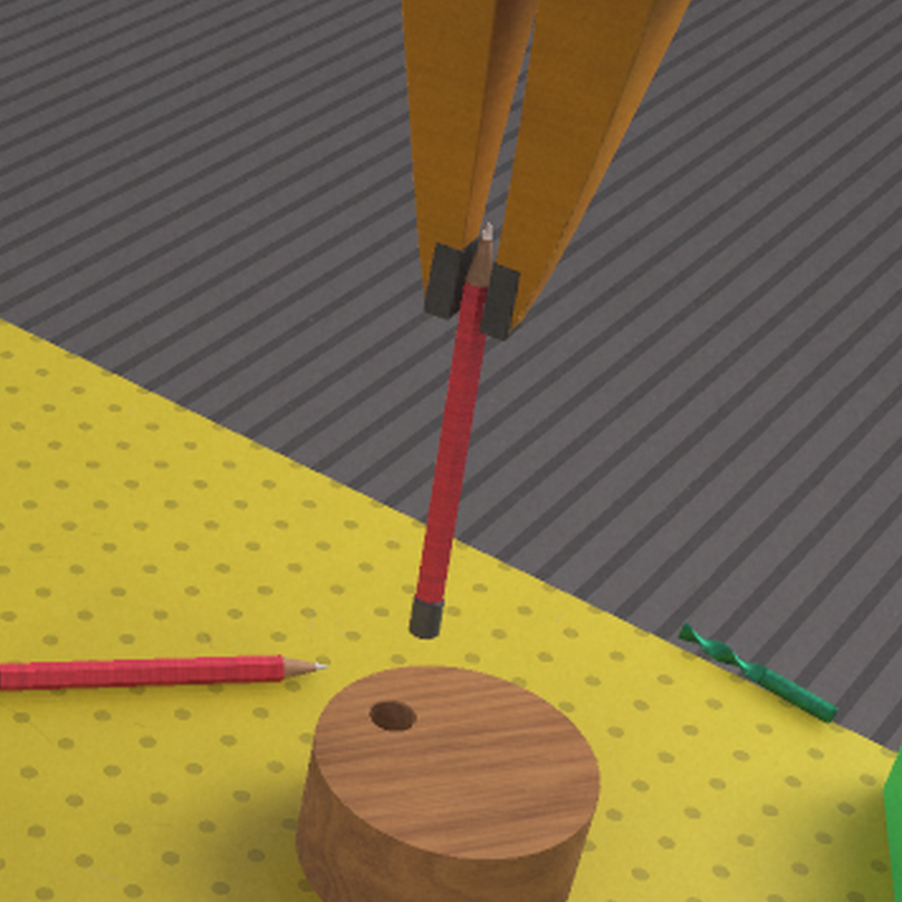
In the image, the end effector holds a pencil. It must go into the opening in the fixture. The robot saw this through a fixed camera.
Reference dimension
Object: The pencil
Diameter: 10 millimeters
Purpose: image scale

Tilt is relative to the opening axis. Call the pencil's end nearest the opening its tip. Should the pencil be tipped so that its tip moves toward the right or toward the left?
Its tip should move toward the left.

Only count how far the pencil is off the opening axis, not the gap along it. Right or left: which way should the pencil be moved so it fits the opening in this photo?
left

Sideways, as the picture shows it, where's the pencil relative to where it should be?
Too far right

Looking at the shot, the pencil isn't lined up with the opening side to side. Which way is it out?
Right

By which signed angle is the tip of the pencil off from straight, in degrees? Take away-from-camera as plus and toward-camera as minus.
-9°
